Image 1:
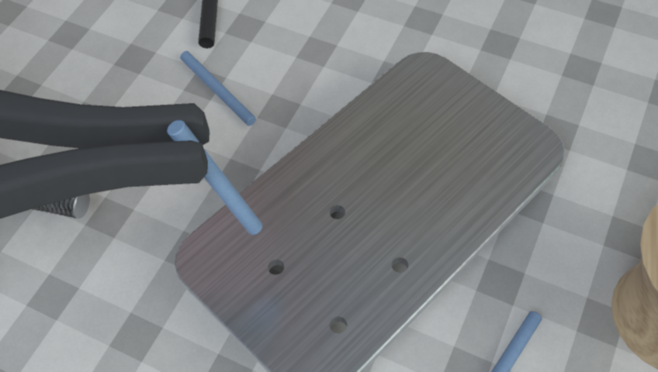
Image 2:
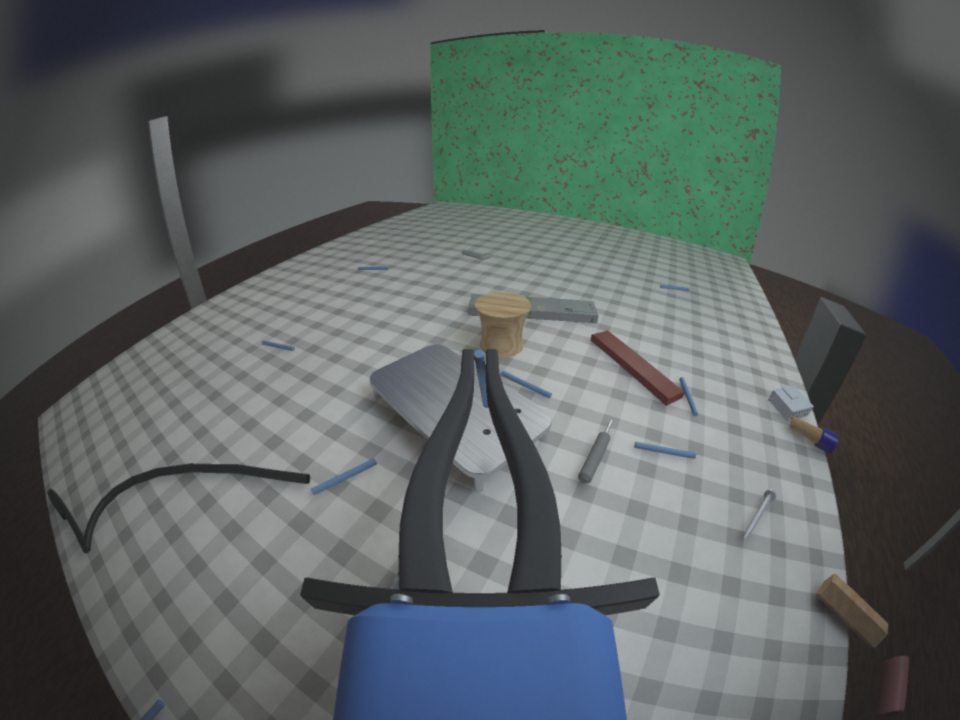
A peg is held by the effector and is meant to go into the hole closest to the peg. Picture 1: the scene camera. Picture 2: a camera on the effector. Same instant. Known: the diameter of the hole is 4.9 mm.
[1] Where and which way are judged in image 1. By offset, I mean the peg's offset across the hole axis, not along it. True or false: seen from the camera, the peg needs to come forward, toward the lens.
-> True
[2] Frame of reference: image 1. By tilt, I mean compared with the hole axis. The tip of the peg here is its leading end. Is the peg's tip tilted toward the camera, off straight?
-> Yes.
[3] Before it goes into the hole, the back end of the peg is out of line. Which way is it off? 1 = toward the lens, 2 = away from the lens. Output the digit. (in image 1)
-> 2
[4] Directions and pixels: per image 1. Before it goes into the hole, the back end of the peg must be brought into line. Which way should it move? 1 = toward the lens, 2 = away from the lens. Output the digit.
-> 1
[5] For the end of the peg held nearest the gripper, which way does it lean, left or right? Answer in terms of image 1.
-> left
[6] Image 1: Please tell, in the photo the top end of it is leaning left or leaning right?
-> left
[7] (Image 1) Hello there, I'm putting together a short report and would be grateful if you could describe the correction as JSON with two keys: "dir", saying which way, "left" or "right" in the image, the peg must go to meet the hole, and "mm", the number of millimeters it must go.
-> {"dir": "right", "mm": 3.0}
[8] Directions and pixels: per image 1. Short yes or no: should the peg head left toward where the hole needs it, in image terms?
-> No
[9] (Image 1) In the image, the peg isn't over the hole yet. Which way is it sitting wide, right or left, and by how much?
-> Left, 3.0 mm
